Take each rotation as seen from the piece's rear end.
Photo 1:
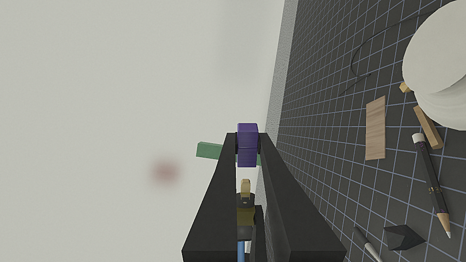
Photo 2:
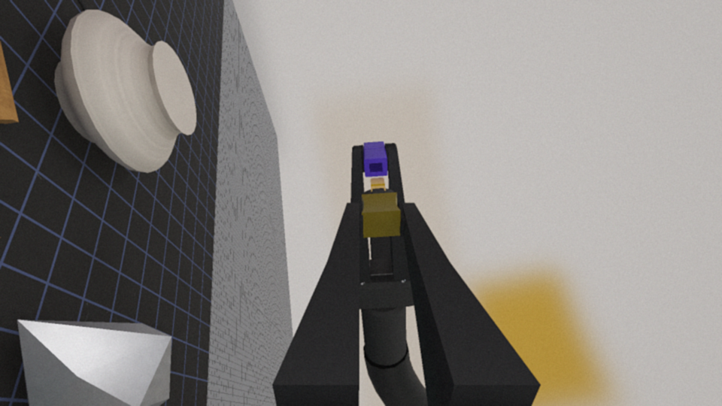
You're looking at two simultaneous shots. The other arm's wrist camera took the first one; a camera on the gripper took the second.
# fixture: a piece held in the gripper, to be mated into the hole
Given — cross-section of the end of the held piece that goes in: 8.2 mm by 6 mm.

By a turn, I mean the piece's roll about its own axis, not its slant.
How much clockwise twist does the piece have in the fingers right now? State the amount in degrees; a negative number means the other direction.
-4
